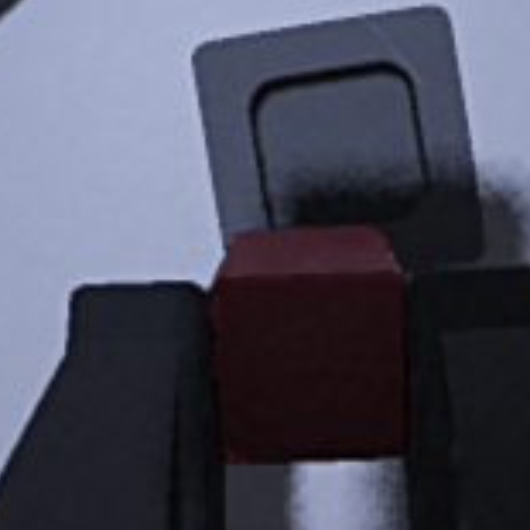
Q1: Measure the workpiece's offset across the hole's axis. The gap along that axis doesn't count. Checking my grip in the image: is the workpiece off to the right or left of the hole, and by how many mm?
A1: Left, 3.4 mm

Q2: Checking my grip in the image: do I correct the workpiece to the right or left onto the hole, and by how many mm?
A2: Right, 3.4 mm

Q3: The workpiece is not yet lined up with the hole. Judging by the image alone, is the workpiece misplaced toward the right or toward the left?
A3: Toward the left

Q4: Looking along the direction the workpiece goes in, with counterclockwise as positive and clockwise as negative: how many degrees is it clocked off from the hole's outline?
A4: -7°

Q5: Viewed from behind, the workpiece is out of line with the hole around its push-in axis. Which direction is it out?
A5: Clockwise

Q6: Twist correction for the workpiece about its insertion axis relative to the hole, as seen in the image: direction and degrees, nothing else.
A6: counterclockwise 7°

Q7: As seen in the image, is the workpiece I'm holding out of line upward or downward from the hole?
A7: downward

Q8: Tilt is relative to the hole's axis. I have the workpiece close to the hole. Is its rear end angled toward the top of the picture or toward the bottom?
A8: Bottom
